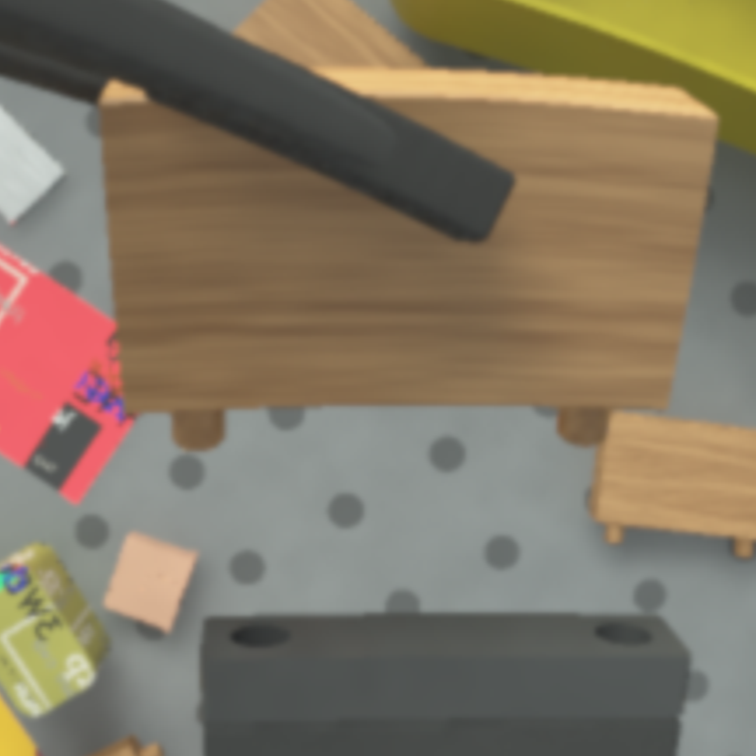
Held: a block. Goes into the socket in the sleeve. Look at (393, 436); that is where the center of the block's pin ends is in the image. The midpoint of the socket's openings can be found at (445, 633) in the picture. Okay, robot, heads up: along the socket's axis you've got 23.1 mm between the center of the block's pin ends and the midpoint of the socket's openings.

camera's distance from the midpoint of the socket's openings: 14.1 cm
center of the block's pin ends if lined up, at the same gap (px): (454, 442)
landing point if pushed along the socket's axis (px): (388, 624)
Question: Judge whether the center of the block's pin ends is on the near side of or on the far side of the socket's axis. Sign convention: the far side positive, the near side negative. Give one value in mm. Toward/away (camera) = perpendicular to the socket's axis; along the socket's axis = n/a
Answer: 2
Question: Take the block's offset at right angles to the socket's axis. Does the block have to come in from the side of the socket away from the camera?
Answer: Yes
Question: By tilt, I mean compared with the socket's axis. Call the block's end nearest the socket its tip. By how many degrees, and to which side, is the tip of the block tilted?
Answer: 2° to the left
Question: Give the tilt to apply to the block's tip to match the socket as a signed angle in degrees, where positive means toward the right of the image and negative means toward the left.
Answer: +2°
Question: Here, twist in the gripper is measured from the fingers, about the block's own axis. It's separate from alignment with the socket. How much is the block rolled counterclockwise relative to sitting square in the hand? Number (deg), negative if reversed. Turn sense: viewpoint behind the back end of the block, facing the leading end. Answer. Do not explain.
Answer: -10
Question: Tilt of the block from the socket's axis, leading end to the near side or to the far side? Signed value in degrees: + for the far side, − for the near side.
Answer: 16
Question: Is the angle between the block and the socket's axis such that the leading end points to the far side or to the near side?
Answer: far side
